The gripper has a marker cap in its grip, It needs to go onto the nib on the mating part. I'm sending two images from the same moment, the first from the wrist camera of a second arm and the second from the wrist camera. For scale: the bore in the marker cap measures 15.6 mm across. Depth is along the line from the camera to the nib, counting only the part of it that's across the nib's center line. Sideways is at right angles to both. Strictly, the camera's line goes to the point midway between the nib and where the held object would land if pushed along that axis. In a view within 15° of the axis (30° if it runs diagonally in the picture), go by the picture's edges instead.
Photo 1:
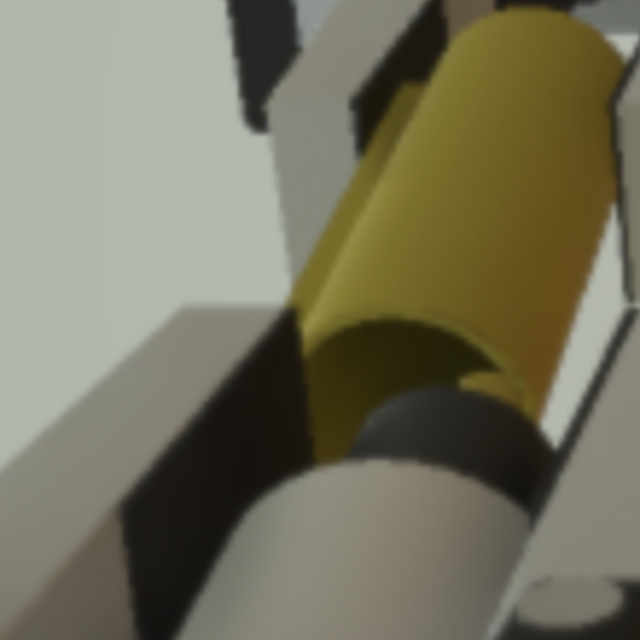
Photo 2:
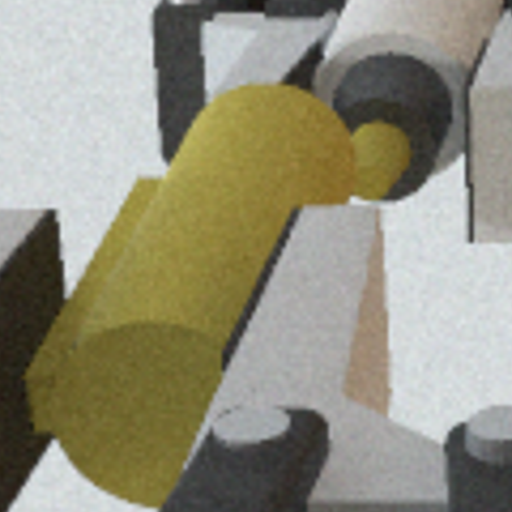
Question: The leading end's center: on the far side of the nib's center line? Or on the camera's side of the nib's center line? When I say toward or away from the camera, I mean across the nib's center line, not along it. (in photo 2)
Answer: Camera's side

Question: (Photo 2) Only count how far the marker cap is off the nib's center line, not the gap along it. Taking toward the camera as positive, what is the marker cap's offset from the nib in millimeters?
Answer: 2.9 mm

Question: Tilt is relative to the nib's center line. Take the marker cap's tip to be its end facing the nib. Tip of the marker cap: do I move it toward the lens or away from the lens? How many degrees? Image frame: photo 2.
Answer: Away from the lens, 2°

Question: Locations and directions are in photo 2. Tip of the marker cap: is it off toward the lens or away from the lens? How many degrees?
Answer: Toward the lens, 2°

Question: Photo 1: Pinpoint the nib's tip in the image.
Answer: [489, 400]

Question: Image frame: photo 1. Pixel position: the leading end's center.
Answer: [406, 414]

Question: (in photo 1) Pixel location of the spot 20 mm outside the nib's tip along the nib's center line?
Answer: [550, 250]

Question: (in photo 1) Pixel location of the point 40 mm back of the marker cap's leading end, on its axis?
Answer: [522, 141]

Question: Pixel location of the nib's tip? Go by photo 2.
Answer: [369, 183]

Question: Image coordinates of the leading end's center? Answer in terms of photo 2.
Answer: [272, 159]

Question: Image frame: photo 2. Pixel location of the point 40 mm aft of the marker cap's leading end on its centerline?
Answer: [182, 368]

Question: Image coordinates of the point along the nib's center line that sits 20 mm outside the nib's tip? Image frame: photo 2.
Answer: [341, 267]

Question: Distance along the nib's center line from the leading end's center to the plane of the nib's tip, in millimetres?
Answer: 8.9 mm

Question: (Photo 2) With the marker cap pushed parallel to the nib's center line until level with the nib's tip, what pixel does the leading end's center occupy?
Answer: [287, 126]

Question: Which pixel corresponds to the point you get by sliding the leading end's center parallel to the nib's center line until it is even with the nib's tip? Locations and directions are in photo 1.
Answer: [373, 487]

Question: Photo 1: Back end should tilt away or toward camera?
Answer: away

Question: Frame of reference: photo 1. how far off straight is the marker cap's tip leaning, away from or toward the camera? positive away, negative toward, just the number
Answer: +2°
